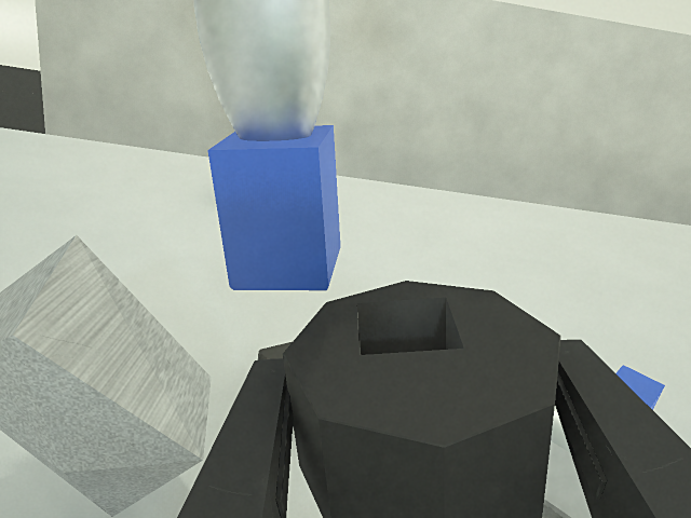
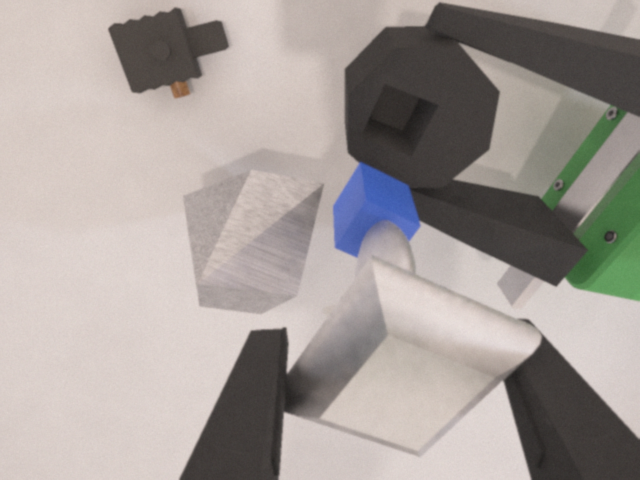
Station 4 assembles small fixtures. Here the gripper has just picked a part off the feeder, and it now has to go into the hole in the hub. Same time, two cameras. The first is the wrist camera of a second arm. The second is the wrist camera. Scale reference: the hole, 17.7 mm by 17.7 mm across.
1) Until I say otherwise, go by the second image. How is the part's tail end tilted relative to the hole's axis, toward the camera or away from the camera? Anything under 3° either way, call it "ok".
ok

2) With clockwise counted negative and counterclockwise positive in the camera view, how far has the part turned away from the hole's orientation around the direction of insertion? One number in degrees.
-7°

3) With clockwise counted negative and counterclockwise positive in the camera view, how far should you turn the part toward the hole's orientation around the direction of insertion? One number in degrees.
+7°

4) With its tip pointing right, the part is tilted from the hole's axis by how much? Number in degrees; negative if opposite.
0

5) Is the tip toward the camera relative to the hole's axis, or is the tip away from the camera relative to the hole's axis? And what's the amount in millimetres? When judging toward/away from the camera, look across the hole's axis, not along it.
Away, 15 mm

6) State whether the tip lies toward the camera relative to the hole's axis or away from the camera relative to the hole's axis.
Away

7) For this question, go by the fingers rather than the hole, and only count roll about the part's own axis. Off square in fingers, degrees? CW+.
+31°
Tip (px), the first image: (289, 269)
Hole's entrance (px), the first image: (406, 323)
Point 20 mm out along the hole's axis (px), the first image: (402, 222)
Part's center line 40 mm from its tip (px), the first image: (263, 24)
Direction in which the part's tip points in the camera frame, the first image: [0.05, 0.91, 0.41]
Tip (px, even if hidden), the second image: (369, 194)
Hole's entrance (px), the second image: (398, 121)
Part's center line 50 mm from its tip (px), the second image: (388, 303)
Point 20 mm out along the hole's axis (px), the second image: (408, 149)
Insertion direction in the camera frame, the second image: [0.00, -0.58, 0.82]
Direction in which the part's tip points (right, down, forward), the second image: [0.00, -0.55, 0.83]
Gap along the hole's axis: 12 mm
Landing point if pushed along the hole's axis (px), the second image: (366, 175)
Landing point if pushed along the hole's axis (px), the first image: (296, 327)

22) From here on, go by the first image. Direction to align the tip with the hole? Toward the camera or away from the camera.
Toward

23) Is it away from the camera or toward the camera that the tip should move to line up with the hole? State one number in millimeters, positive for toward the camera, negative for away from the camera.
2
